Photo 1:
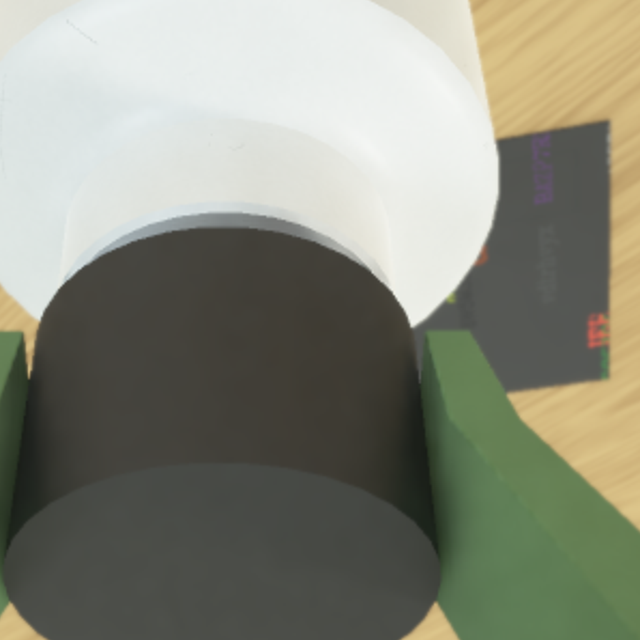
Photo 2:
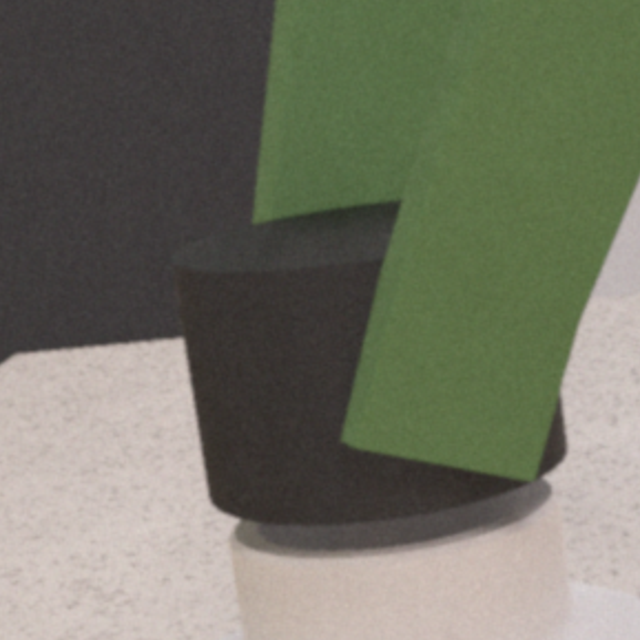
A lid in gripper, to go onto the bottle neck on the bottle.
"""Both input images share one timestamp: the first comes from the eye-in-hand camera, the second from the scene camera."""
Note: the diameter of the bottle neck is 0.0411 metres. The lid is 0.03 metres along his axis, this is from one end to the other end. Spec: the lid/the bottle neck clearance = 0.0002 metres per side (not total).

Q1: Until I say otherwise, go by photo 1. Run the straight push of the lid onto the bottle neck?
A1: Yes. It's lined up and straight, so guide it straight on.

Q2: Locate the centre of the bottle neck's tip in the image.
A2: (226, 335)

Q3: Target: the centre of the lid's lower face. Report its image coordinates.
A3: (225, 364)

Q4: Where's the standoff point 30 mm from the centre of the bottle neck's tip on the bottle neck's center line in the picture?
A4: (223, 550)

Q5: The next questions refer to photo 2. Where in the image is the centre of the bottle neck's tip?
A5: (392, 509)

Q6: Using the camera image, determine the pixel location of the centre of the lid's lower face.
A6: (388, 472)

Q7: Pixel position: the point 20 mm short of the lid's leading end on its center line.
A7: (365, 314)

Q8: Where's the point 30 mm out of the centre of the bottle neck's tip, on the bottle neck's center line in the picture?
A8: (359, 271)

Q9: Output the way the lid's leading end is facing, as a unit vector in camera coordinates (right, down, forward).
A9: [0.14, 0.96, 0.23]

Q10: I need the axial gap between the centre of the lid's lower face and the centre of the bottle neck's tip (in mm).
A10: 4.7

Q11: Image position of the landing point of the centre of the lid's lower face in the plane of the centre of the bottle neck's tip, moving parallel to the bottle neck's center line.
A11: (393, 508)

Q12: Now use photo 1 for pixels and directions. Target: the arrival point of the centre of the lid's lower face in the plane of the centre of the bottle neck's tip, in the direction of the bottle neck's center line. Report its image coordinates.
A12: (226, 334)

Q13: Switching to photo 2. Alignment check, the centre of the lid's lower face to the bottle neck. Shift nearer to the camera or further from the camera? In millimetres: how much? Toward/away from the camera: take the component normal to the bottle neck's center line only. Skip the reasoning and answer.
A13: 0.1 mm nearer
